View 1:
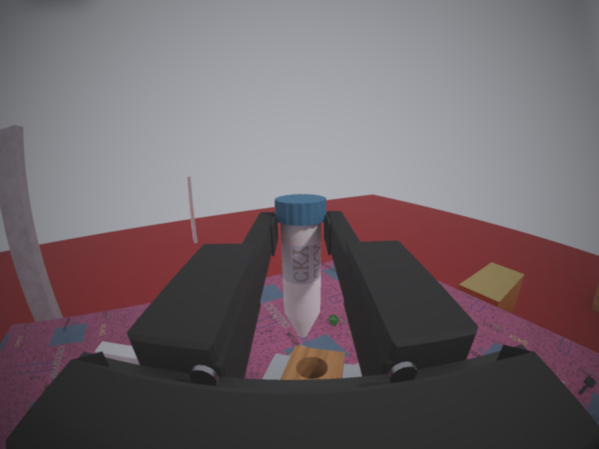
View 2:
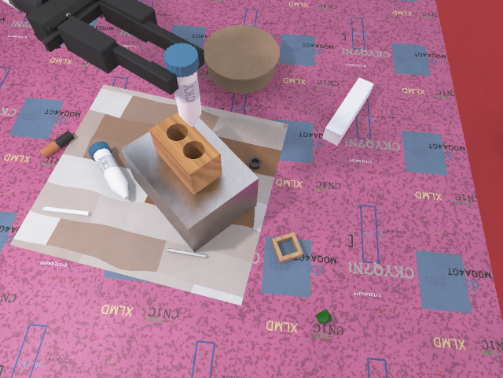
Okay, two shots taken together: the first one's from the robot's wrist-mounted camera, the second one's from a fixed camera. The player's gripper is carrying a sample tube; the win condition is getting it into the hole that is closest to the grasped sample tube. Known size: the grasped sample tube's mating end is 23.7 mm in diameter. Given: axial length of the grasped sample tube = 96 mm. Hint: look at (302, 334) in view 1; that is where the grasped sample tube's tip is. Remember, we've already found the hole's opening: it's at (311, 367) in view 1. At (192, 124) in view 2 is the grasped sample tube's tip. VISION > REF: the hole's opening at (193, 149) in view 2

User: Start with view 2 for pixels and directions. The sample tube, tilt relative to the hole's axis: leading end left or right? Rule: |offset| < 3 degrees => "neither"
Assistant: neither
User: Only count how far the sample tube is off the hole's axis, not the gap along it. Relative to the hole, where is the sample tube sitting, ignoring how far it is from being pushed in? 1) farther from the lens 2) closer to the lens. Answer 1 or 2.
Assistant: 1
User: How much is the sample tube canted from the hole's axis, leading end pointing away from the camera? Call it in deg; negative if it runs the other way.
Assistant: 0
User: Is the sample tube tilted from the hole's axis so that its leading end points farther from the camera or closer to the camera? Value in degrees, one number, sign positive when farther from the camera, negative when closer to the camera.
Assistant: 0
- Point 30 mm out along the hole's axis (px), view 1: (312, 339)
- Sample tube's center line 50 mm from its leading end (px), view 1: (301, 271)
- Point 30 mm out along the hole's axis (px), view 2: (191, 133)
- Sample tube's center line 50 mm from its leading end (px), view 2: (186, 92)
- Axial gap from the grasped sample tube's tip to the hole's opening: 36.9 mm
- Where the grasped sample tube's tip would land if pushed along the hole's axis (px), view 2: (195, 144)
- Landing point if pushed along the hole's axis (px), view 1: (303, 370)
